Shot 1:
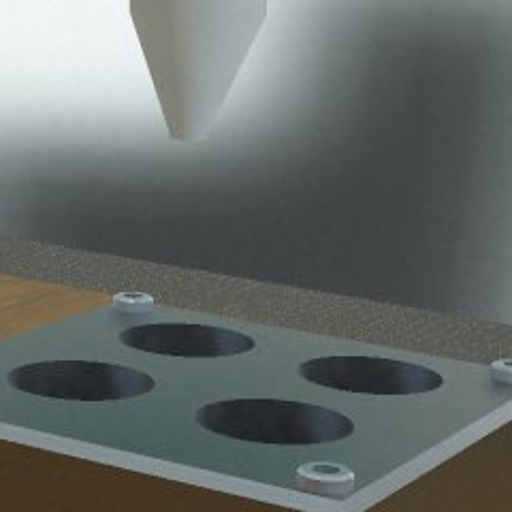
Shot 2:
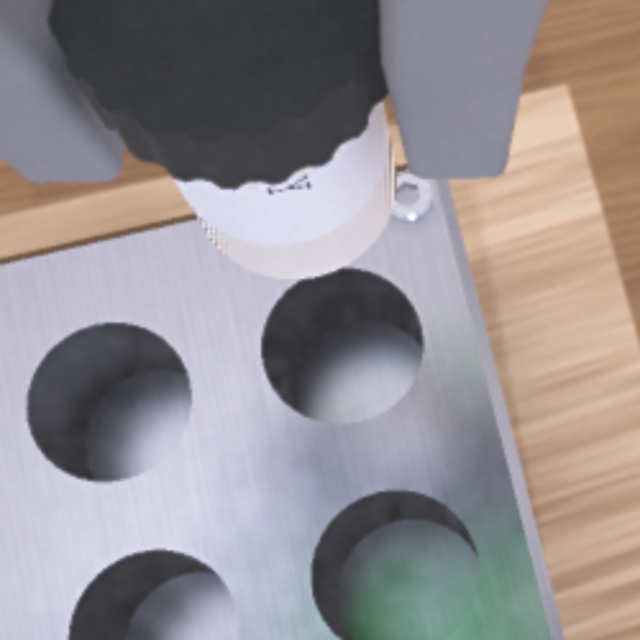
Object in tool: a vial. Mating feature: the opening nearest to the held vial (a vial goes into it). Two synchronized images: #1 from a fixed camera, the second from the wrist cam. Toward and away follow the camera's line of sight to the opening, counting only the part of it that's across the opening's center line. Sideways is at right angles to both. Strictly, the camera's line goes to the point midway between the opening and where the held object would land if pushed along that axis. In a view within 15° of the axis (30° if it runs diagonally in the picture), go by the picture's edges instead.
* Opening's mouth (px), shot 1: [186, 339]
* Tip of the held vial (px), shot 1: [187, 138]
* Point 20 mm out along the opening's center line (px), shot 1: [196, 203]
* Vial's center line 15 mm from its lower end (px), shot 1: [196, 29]
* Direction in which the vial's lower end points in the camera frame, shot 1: [-0.04, 0.93, 0.36]
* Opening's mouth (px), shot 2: [342, 344]
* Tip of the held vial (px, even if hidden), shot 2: [319, 243]
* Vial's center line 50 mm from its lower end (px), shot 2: [231, 17]
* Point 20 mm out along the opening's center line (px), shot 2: [319, 298]
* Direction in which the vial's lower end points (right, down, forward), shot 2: [-0.03, 0.24, 0.97]
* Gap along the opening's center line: 28.5 mm
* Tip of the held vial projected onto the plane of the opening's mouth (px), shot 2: [351, 317]
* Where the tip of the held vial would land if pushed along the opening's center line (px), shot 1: [174, 333]
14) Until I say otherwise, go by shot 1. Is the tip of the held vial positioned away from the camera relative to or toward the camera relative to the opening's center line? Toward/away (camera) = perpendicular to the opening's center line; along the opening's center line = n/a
Away
